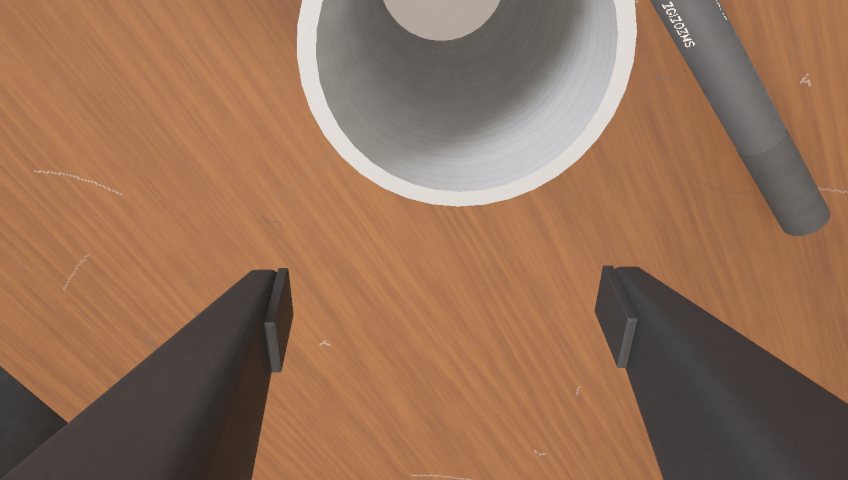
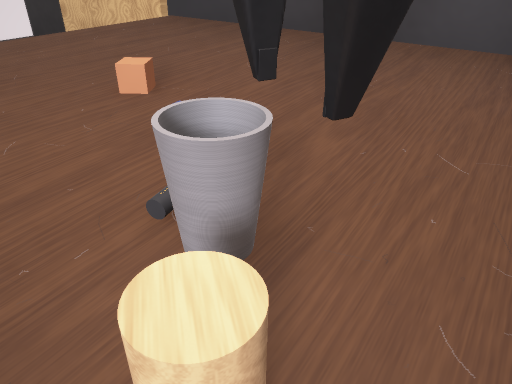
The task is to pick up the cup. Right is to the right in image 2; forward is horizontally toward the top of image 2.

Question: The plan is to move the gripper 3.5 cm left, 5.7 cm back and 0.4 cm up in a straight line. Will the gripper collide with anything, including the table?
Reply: No
